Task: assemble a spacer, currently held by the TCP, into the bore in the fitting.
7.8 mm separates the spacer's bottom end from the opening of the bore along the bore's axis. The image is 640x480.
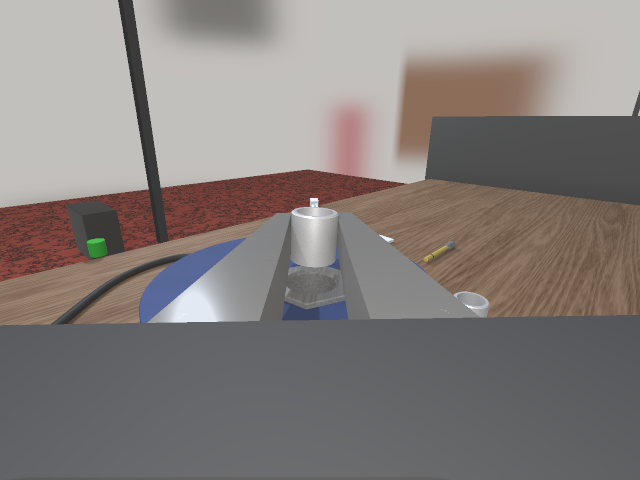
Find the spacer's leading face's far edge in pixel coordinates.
[312, 251]

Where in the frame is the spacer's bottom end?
[312, 258]

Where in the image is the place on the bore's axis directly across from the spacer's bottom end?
[312, 265]

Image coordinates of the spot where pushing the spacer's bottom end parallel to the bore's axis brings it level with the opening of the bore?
[312, 273]

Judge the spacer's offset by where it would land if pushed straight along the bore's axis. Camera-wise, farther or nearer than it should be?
Farther

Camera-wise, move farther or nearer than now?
Nearer

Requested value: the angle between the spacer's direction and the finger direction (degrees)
93°

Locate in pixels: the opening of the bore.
[312, 280]

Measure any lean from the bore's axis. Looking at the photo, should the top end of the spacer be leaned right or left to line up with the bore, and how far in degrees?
Left, 2°

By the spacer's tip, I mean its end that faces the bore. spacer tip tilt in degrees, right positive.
-2

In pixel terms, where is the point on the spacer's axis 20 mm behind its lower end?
[314, 218]

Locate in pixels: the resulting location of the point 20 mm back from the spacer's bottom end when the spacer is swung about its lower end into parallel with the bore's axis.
[313, 218]

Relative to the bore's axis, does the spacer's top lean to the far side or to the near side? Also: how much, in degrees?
far side, 2°

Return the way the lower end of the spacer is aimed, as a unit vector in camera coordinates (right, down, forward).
[-0.05, 0.95, 0.30]

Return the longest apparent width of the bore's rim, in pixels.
48 px

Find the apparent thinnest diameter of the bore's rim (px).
22 px
